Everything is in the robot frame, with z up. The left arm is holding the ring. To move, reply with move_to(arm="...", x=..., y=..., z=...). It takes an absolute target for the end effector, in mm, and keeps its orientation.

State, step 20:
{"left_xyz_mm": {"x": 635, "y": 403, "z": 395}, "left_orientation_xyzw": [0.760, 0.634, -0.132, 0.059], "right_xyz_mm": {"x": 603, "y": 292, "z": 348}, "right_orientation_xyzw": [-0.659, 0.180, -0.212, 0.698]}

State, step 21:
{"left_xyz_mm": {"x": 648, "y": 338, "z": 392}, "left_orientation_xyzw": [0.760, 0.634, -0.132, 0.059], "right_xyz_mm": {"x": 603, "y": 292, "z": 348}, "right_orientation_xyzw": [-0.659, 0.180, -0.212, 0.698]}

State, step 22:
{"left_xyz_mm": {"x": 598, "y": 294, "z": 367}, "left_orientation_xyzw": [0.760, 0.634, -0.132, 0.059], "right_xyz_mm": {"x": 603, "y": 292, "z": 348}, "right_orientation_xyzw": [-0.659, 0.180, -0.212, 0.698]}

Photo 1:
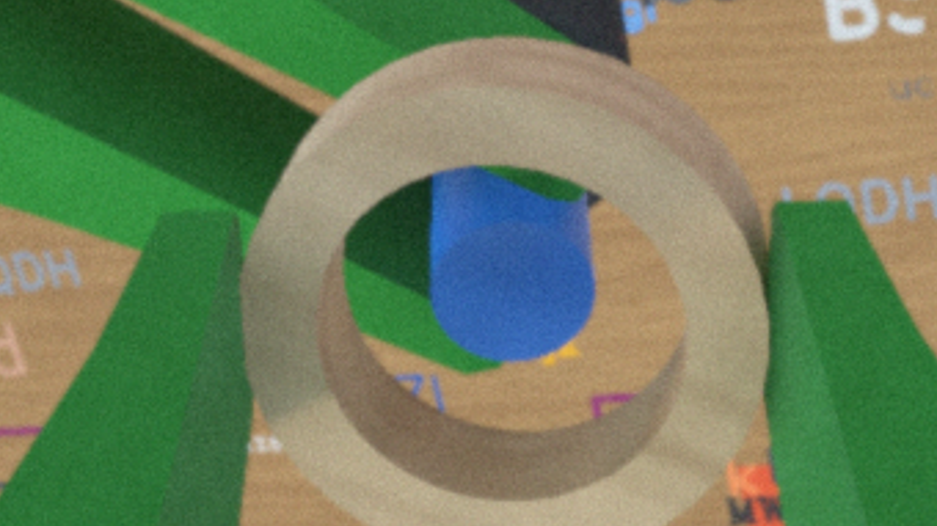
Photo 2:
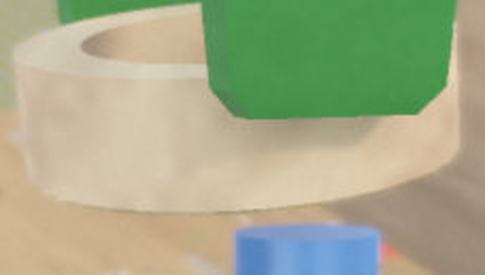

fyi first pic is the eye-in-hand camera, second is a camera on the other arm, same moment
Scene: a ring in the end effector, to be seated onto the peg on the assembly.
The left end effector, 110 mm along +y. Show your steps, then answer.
Now at {"x": 598, "y": 294, "z": 367}
Move by {"x": 0, "y": 110, "z": 0}
x: 598 + 0 = 598
y: 294 + 110 = 404
z: 367 + 0 = 367
Answer: move_to(arm="left", x=598, y=404, z=367)
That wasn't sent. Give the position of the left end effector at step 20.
{"x": 635, "y": 403, "z": 395}
